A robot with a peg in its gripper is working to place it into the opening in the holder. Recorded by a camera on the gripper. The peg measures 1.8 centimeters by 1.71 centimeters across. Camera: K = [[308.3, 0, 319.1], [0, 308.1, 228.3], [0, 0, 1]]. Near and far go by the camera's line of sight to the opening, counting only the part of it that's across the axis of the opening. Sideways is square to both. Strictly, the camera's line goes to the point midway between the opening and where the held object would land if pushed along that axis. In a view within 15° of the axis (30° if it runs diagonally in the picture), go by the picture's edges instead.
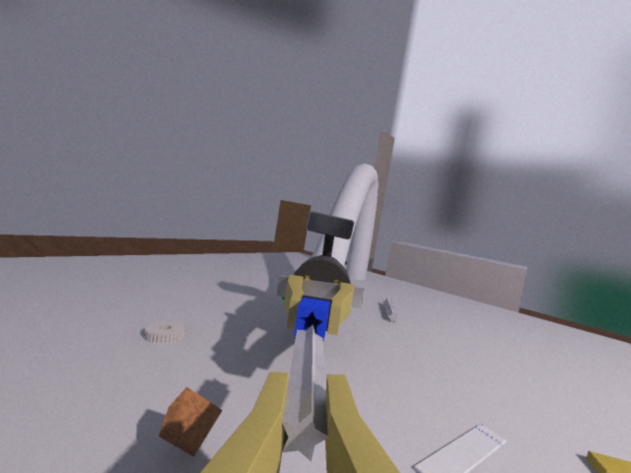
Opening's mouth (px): [310, 323]
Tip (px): [308, 338]
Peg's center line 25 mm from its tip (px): [307, 353]
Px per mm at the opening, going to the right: 1.3
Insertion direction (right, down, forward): [0.10, 0.00, 1.00]
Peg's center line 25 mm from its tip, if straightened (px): [302, 353]
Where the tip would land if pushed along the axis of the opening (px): [313, 325]
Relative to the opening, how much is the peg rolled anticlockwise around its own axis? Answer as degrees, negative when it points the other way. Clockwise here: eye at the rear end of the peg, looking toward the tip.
-10
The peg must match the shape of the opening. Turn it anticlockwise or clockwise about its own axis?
Anticlockwise
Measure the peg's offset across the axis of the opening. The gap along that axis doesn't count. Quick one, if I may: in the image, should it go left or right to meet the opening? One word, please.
left
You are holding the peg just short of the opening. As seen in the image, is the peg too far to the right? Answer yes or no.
Yes
